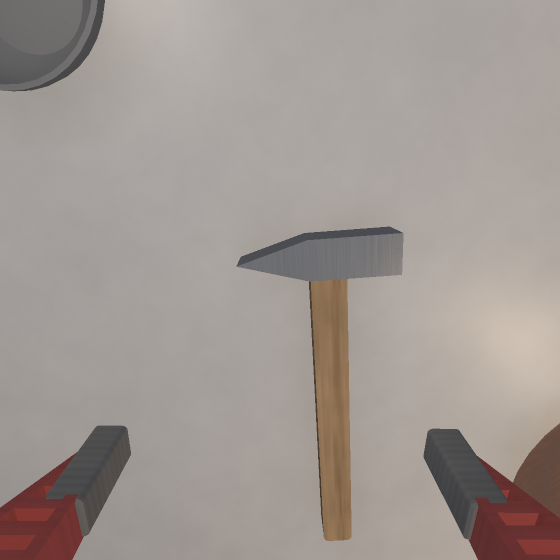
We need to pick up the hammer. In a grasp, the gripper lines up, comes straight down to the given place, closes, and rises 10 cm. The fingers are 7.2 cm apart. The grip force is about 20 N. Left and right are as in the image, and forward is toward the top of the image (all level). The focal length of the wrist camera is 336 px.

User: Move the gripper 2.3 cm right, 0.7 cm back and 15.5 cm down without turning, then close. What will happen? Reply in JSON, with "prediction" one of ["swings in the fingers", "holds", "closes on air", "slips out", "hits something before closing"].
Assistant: {"prediction": "holds"}

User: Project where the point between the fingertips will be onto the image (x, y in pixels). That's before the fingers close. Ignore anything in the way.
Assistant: [313, 279]

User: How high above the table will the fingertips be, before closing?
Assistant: 1.5 cm

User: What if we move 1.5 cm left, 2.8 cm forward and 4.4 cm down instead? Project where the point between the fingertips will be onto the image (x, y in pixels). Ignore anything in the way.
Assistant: [235, 278]
